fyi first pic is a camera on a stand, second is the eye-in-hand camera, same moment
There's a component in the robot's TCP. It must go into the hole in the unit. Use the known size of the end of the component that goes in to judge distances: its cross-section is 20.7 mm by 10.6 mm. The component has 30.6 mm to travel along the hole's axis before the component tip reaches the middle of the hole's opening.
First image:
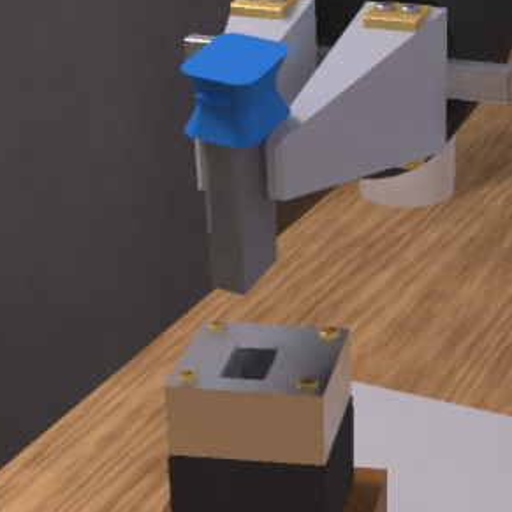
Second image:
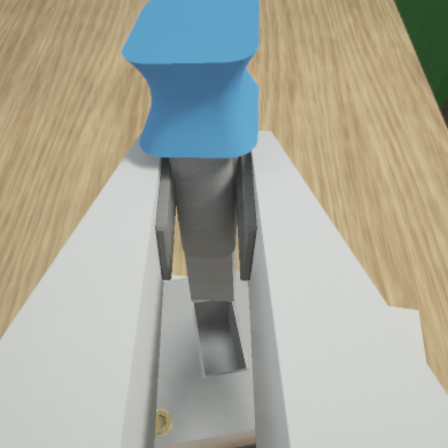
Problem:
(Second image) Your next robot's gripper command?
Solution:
Swing the component's upper end 5 degrees right and 9 degrees to the near side, pivoting on its lower end. Roll it 15 degrees counterclockwise, as seen from its upper end. Move the component 2.1 mm right and 5.4 mm to the near side. Then slide it straight in.
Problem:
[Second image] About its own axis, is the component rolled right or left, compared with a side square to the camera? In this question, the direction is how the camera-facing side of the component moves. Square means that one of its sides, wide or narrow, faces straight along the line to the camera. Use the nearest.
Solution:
left
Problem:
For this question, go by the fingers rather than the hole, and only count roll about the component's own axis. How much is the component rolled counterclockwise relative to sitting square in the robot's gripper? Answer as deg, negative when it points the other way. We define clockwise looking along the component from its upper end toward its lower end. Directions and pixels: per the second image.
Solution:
-5
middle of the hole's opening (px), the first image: (251, 361)
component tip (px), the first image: (244, 274)
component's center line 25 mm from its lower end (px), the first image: (241, 198)
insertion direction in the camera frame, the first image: [0.00, 0.89, 0.45]
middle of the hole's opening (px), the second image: (218, 333)
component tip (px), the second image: (215, 268)
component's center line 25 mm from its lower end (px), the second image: (210, 200)
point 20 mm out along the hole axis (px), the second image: (221, 305)
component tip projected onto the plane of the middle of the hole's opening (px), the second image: (213, 315)
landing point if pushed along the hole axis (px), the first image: (249, 369)
